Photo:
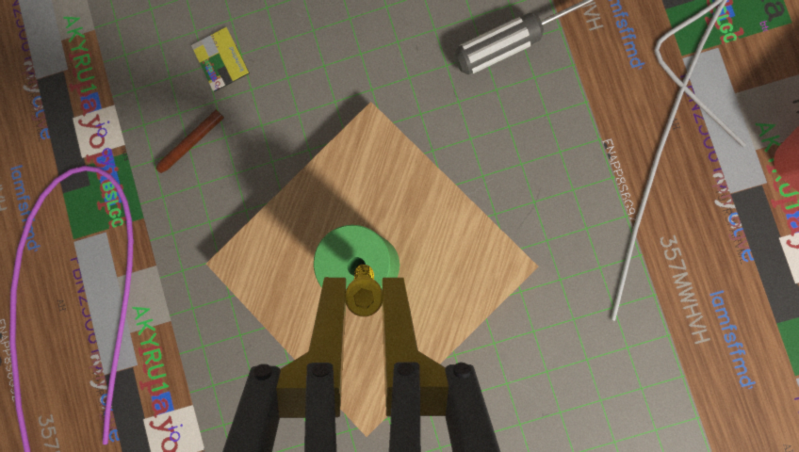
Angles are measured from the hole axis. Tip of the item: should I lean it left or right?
Right.
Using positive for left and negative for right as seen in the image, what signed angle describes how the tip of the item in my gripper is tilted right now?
7°
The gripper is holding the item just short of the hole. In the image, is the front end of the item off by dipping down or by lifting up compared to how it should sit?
up
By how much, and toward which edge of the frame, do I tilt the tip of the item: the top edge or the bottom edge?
9° toward the bottom edge
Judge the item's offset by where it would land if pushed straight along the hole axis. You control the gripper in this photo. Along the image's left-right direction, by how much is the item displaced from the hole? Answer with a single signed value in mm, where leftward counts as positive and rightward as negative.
-4.9 mm
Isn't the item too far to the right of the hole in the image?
Yes
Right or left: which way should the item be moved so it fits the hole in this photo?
left
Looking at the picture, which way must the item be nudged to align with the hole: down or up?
Up
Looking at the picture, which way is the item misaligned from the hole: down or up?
Down
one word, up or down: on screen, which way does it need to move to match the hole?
up
